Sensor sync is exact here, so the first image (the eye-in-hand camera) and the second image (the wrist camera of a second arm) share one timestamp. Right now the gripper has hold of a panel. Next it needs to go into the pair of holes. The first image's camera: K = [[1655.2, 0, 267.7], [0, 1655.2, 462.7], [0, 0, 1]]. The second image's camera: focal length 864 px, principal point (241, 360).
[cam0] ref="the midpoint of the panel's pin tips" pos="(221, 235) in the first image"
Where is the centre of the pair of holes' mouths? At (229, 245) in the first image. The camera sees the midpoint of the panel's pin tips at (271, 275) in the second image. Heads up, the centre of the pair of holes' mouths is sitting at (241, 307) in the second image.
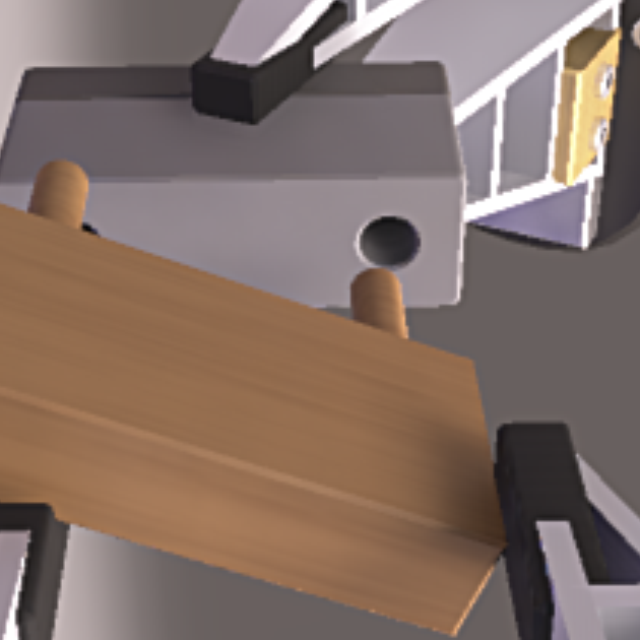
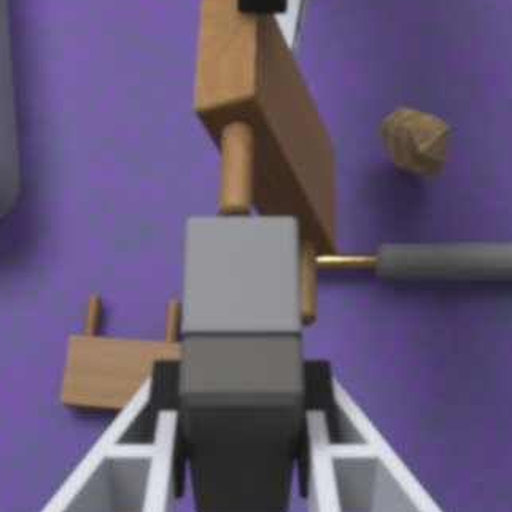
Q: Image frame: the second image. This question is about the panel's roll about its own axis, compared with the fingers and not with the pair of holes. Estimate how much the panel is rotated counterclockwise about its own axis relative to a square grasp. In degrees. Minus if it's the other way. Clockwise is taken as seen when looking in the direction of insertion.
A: -22
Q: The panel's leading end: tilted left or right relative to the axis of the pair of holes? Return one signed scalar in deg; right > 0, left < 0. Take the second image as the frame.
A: -2
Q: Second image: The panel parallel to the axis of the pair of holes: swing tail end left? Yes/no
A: Yes
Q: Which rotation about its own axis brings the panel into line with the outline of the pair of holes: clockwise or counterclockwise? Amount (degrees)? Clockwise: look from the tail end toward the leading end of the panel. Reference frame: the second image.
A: 22° counterclockwise
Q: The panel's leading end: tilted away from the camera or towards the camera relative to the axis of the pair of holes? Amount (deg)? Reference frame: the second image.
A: 1° away
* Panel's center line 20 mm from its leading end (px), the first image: (217, 353)
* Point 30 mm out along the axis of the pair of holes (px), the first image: (220, 435)
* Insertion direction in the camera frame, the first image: [0.01, -0.61, 0.80]
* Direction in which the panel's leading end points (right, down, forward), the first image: [0.00, -0.58, 0.81]
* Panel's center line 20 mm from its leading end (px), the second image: (273, 172)
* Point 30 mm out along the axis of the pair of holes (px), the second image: (241, 152)
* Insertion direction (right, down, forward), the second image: [0.00, 0.88, -0.48]
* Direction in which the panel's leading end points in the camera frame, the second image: [-0.03, 0.88, -0.47]
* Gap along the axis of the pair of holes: 6.1 mm
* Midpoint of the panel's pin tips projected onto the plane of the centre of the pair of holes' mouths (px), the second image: (272, 309)
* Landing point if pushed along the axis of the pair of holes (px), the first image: (223, 202)
